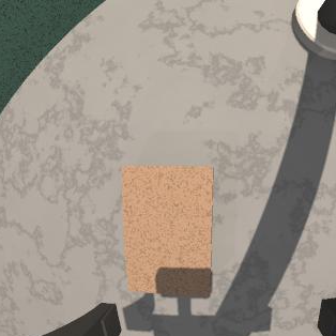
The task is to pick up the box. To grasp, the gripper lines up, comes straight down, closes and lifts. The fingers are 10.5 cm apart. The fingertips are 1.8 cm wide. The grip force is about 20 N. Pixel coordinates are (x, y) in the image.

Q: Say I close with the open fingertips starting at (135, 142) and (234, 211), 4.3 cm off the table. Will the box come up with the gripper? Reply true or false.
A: false
